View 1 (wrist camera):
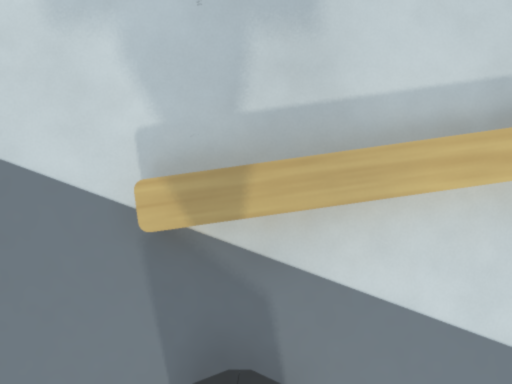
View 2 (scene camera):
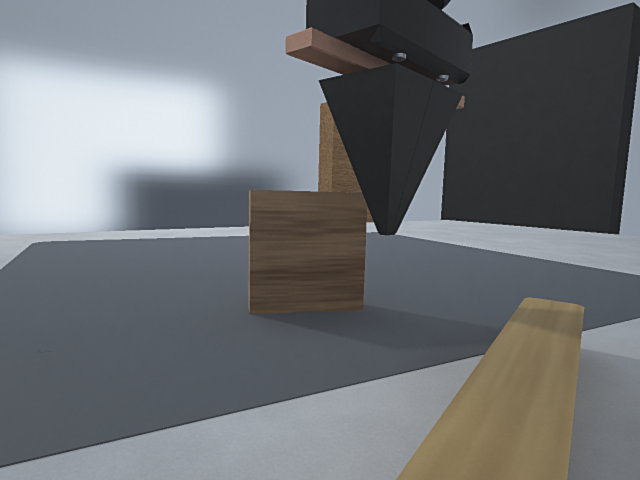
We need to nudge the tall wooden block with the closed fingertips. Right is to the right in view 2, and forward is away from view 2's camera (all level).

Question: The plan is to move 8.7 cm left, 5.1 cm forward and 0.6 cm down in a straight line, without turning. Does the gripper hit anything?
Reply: Yes.
